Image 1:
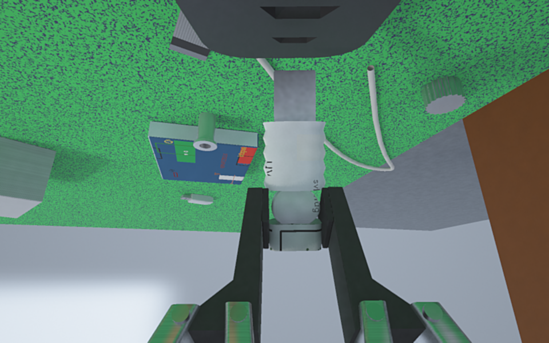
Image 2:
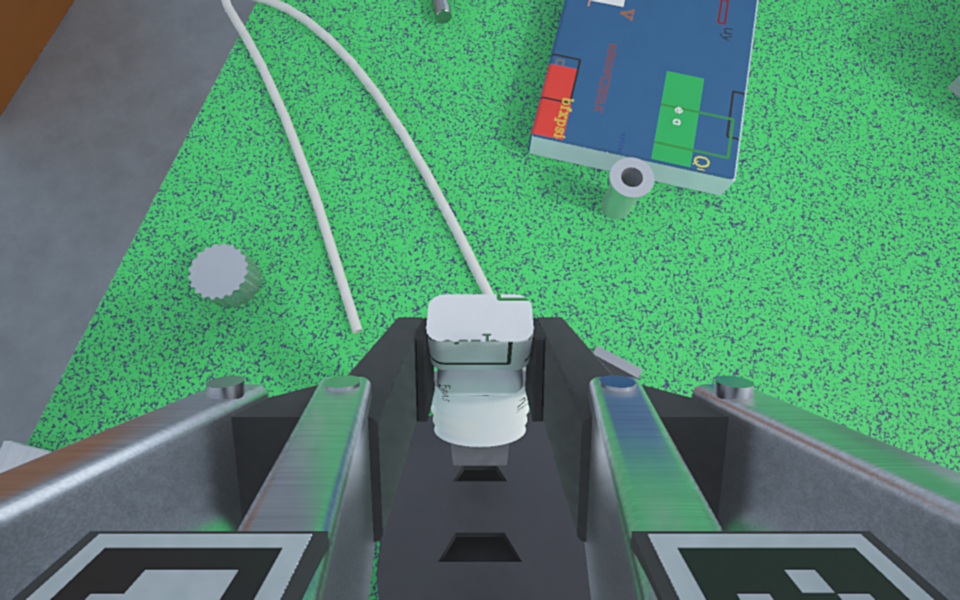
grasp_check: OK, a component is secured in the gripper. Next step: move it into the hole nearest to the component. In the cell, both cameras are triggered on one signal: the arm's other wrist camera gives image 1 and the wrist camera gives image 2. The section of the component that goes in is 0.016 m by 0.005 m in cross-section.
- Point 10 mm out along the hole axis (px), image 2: (480, 460)
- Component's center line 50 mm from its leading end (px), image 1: (294, 198)
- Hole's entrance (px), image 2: (480, 472)
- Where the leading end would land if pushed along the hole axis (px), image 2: (480, 472)
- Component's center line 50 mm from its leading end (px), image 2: (480, 369)
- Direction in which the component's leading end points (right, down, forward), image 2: [0.00, 0.64, 0.77]
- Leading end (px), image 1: (294, 71)
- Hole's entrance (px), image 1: (294, 40)
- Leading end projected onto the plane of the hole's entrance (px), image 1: (294, 40)
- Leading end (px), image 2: (480, 457)
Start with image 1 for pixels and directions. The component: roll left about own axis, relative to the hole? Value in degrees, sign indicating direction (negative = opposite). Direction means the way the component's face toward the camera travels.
0
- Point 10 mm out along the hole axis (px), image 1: (294, 66)
